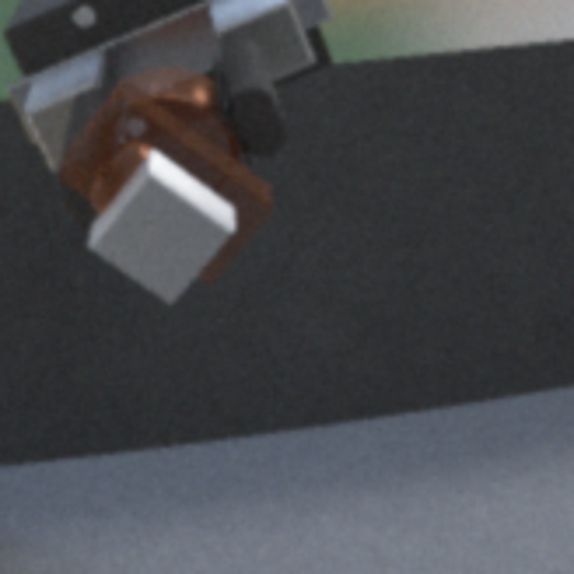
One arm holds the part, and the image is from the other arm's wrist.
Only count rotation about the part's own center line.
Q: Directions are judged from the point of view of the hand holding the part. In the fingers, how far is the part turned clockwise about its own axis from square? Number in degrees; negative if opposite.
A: 29
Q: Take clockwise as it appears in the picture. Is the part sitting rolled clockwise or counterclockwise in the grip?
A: Counterclockwise
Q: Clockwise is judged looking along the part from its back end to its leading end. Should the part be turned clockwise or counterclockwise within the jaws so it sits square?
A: Counterclockwise
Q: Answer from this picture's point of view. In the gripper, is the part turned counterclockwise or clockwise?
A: Counterclockwise
